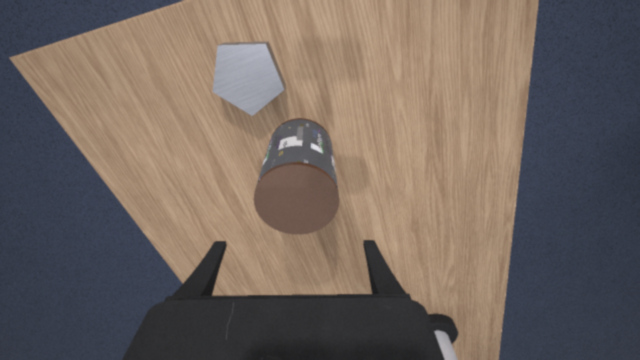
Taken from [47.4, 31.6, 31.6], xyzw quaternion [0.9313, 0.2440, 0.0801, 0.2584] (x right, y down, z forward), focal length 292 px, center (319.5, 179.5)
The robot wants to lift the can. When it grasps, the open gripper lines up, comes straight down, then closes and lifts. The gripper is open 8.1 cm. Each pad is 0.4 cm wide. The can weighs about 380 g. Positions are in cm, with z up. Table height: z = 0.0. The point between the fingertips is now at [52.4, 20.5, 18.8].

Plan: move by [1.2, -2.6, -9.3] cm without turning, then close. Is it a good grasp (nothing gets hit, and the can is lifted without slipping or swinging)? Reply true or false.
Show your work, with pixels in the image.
Open fingertips: [254, 194] and [342, 194]
Their height above the table: 9.5 cm
Way in: clear.
The fingers overlap it by 1.5 cm from their tips.
Width at the pads: 7.3 cm
Once gripped, the pads press on it head-on.
Weight: about 380 g
Center of mass: [299, 171], 0.2 cm horizontally from the middle of where it's gripped
The pads can hold that.
Answer: true
